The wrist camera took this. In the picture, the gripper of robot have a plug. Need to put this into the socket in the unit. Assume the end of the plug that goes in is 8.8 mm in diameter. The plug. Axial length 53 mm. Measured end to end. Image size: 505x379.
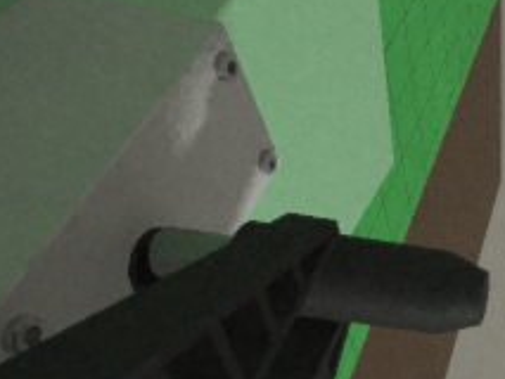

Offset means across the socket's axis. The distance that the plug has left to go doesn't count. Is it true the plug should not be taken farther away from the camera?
No
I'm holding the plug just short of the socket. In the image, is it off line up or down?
up
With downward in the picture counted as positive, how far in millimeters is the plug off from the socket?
-2.1 mm
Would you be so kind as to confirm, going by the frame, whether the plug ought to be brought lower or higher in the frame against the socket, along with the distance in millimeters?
Lower, 2.1 mm
